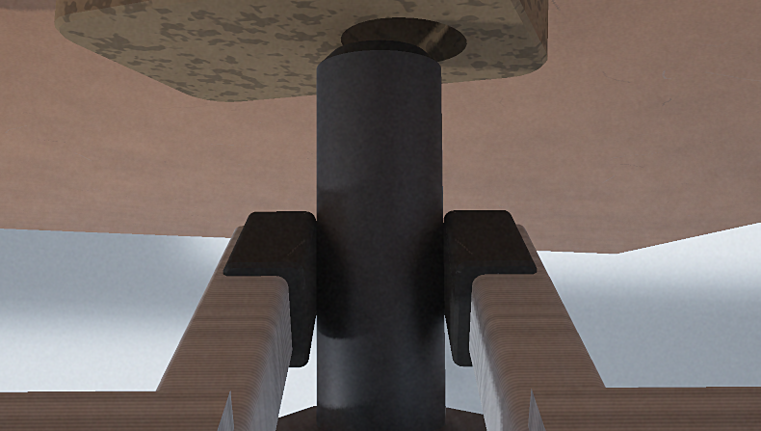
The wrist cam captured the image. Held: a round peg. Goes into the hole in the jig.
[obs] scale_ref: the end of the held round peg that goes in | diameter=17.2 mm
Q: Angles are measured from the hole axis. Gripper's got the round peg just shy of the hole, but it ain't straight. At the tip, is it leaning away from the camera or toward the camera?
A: Toward
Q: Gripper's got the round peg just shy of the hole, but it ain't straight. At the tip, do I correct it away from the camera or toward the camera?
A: Away
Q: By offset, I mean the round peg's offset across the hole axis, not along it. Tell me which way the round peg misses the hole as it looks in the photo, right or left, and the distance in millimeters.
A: Left, 3 millimeters
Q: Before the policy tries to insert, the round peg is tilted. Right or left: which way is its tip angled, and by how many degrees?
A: Left, 2.7 degrees
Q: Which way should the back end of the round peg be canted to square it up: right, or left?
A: It should be canted left.
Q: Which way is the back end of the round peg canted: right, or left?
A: It's canted right.
